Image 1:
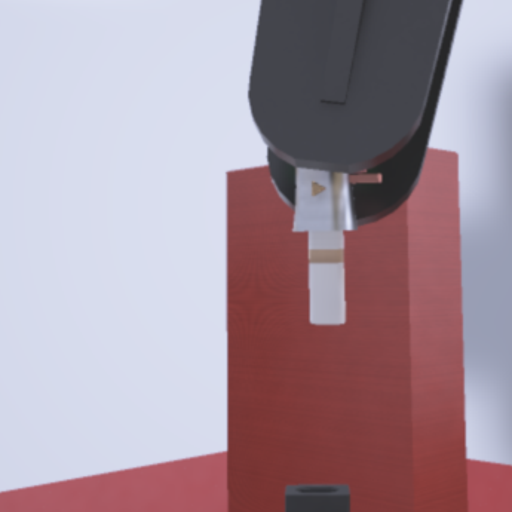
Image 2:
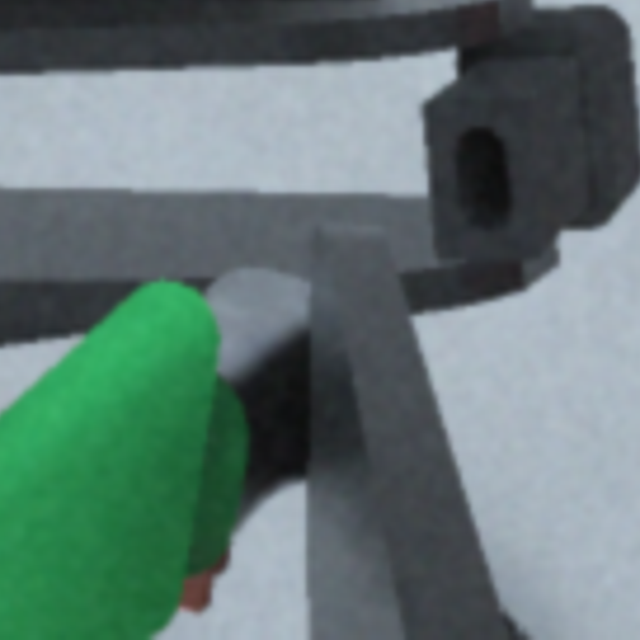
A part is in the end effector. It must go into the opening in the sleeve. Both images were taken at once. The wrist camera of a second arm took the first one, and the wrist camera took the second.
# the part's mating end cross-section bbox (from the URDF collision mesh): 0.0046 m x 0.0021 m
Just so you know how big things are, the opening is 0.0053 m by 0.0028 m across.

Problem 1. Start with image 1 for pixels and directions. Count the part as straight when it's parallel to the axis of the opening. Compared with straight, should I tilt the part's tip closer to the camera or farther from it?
Closer to the camera.
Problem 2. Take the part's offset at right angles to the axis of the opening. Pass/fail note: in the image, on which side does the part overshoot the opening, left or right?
Right
